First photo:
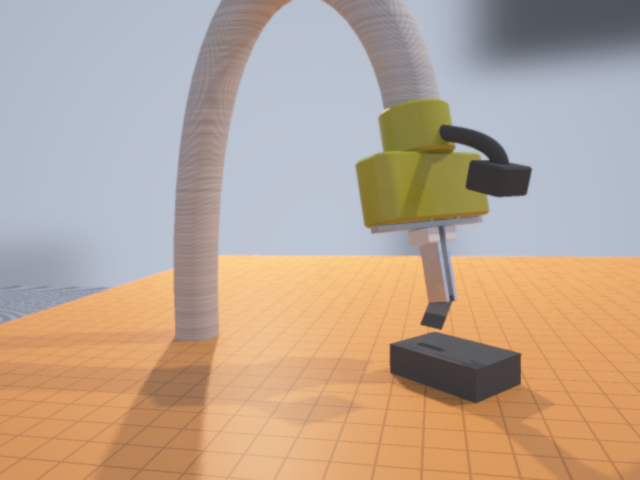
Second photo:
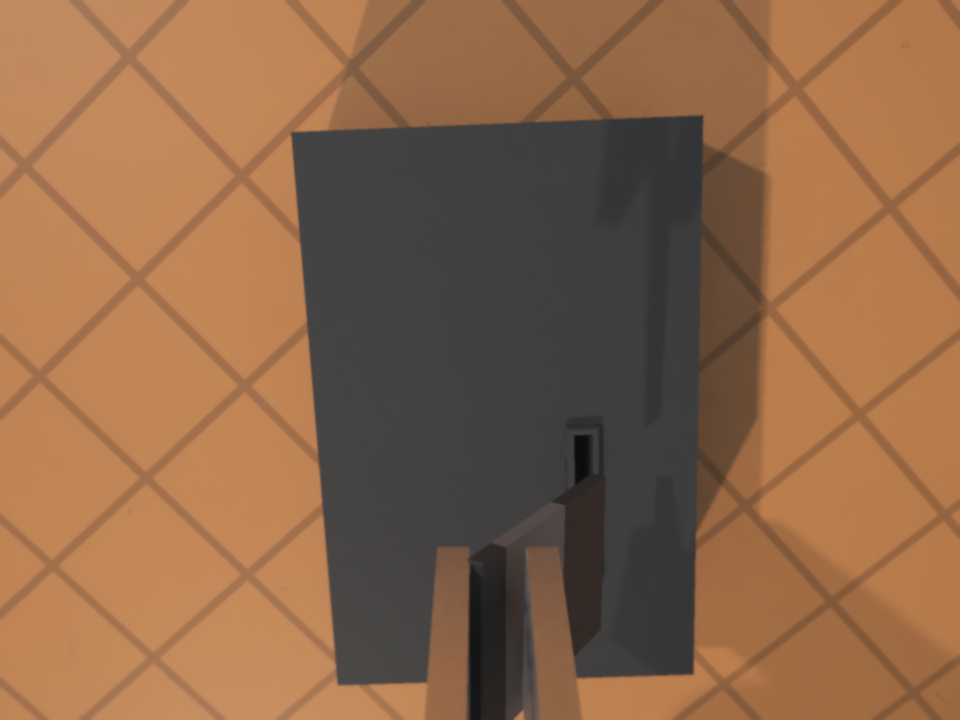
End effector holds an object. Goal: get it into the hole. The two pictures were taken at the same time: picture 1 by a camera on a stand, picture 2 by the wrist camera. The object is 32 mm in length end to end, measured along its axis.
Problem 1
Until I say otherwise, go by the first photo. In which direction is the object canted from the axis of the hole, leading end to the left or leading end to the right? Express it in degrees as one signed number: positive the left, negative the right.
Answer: 21.0
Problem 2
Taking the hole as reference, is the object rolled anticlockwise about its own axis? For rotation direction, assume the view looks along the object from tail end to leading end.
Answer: no
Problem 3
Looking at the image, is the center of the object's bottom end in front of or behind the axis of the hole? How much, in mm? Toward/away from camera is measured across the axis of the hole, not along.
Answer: 0.0 mm
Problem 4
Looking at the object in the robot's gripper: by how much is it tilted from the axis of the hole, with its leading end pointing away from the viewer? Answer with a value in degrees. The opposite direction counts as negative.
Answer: -26.0
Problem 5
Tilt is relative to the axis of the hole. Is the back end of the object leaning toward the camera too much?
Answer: No
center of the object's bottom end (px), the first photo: (430, 327)
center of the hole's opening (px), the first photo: (430, 345)
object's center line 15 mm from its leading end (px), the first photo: (436, 311)
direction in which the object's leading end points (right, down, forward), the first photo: [-0.41, 0.88, -0.24]
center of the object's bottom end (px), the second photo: (597, 552)
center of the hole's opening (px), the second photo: (584, 507)
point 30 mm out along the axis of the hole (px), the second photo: (610, 596)
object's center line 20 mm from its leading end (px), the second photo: (527, 612)
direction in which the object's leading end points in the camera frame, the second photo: [0.55, -0.20, 0.81]
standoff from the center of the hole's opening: 16.8 mm
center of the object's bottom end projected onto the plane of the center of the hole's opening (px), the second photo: (584, 507)
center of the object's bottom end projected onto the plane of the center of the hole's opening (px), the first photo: (430, 345)
